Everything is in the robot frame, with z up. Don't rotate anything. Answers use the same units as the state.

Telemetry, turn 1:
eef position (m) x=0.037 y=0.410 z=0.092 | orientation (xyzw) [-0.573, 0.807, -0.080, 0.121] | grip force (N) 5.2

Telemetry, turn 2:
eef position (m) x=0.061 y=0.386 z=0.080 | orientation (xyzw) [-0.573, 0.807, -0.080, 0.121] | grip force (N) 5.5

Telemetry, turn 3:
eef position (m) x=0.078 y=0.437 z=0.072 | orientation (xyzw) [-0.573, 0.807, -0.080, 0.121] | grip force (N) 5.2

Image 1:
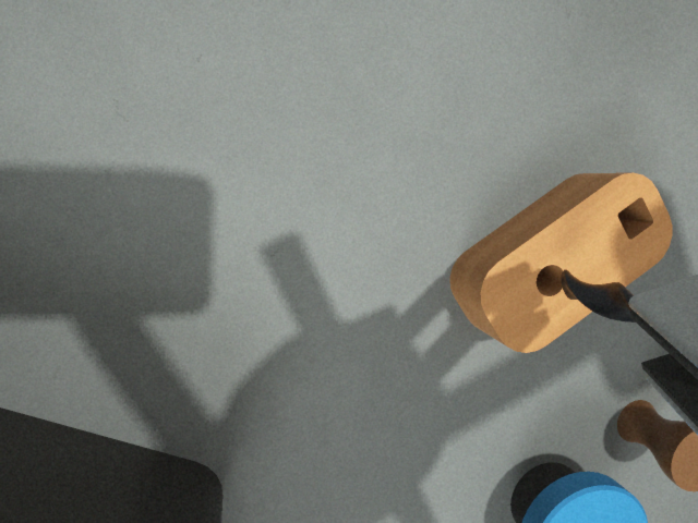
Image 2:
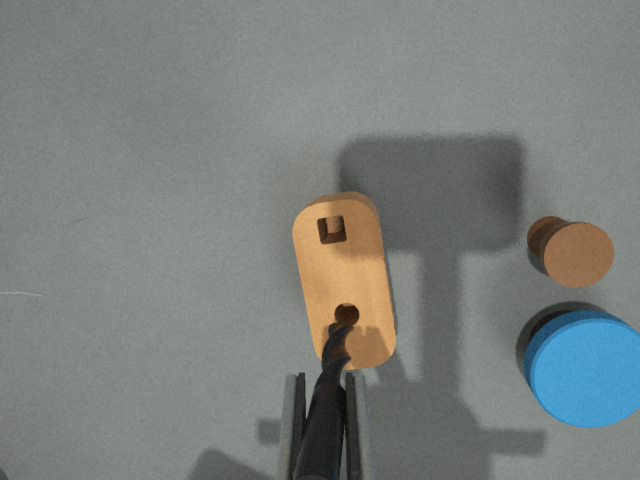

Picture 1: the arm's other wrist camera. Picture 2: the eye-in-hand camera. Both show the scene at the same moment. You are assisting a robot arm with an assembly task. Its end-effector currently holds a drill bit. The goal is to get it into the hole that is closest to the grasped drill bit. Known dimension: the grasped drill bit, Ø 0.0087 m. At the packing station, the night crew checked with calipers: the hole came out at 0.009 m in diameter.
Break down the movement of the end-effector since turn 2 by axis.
x=0.017 y=0.051 z=-0.008
